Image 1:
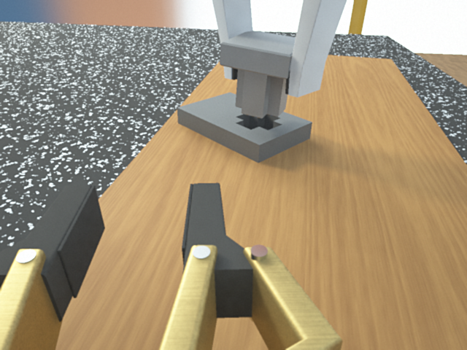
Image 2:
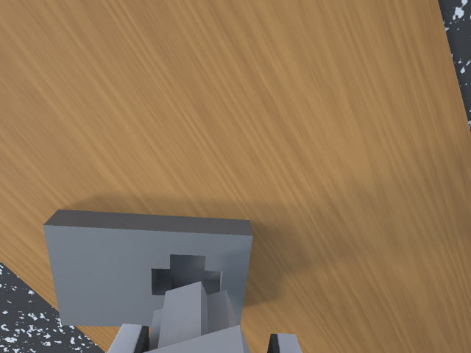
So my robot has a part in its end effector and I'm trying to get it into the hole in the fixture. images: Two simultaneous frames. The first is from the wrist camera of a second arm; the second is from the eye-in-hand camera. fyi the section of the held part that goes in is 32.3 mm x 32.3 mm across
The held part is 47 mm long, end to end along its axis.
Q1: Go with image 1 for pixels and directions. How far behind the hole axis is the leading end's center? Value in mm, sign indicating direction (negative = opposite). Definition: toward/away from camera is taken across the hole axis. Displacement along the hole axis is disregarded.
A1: -7

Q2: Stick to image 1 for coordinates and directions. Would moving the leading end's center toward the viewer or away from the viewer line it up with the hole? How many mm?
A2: away, 7 mm

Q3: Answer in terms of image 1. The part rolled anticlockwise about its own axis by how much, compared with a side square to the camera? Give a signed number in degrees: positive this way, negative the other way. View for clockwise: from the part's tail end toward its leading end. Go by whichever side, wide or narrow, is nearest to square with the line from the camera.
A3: -19

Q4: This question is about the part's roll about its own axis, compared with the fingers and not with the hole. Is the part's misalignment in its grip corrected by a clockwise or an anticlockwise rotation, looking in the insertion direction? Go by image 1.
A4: Clockwise

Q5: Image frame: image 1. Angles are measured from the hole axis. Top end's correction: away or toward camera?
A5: away

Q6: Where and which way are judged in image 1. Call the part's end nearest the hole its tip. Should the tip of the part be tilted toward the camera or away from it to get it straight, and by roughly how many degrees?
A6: Toward the camera, 2°

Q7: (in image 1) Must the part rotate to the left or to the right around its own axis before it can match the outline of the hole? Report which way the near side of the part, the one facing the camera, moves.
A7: left

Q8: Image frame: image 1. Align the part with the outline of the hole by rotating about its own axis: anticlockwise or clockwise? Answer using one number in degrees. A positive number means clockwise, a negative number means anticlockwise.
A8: +21

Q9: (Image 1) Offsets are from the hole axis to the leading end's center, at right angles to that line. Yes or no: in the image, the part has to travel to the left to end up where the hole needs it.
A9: Yes

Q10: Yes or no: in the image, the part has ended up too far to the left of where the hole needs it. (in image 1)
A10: No
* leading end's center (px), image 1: [260, 108]
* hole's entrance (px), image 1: [258, 120]
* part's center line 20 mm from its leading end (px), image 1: [263, 81]
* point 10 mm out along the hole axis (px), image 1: [259, 107]
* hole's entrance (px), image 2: [186, 283]
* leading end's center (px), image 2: [195, 311]
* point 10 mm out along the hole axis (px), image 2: [184, 299]
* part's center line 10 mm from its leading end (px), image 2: [195, 330]
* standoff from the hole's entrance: 12 mm
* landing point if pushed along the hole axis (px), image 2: [197, 291]
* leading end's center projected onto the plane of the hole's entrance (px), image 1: [259, 124]
